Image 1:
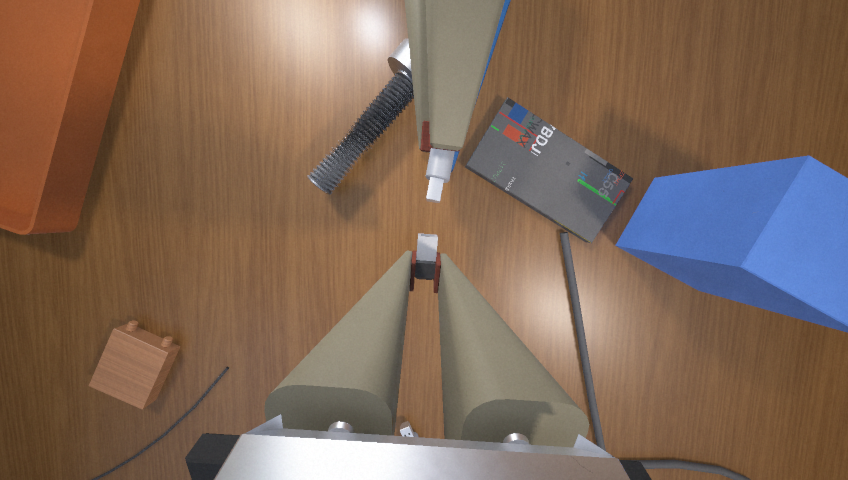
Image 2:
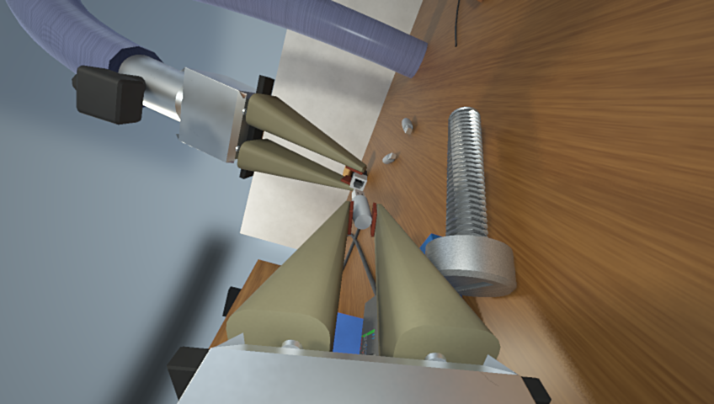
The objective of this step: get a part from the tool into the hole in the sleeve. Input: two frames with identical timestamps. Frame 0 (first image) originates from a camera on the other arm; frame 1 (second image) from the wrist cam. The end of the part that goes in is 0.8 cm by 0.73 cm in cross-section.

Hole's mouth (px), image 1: [427, 235]
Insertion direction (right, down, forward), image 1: [-0.08, 0.99, 0.15]
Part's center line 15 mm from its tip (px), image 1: [438, 174]
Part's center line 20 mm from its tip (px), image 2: [360, 208]
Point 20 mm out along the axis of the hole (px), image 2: [357, 192]
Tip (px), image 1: [433, 201]

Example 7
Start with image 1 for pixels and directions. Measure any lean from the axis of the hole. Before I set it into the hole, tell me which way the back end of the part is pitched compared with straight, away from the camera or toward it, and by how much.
Away from the camera by 12°

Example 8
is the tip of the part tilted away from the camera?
no
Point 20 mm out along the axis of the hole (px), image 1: [430, 198]
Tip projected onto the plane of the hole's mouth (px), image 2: [357, 185]

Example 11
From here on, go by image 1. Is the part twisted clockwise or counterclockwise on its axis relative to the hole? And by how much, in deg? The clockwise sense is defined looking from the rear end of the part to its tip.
5° clockwise

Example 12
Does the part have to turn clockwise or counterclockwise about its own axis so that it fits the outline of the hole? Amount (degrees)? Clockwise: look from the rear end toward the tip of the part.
5° counterclockwise
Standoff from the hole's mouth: 19 mm

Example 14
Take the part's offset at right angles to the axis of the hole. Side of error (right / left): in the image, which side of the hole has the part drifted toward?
Right

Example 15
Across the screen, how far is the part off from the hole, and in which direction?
1 mm to the right
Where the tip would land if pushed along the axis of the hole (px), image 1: [430, 235]

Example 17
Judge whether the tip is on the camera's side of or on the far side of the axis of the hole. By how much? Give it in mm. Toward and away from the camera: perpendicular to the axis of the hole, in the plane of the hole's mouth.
0 mm

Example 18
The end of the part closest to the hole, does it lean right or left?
It leans left.

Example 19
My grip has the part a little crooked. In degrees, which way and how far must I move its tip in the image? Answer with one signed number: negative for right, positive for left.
-6°
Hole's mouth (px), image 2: [358, 184]
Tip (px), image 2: [357, 193]
